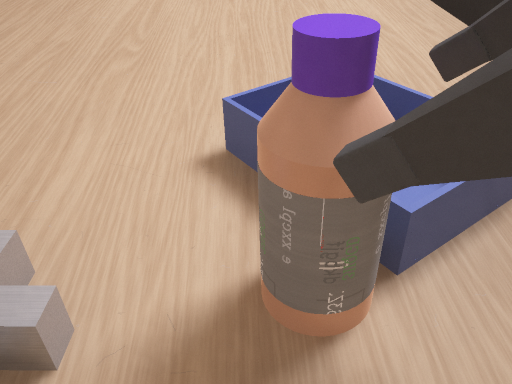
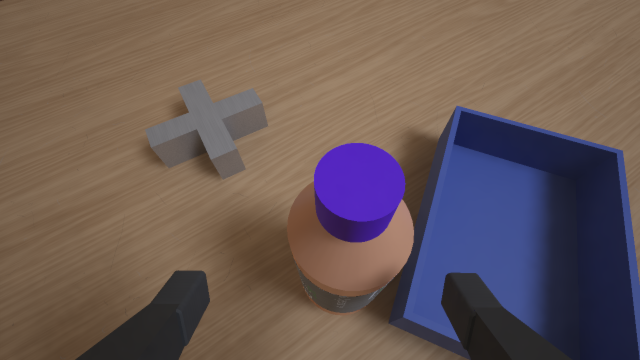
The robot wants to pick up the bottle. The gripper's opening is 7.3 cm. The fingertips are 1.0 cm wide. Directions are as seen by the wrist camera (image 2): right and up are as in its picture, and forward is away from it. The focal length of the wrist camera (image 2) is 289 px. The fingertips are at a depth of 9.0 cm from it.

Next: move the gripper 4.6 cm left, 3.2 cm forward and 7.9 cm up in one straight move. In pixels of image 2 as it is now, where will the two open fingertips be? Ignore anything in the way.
[129, 71] and [301, 70]

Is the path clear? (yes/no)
no
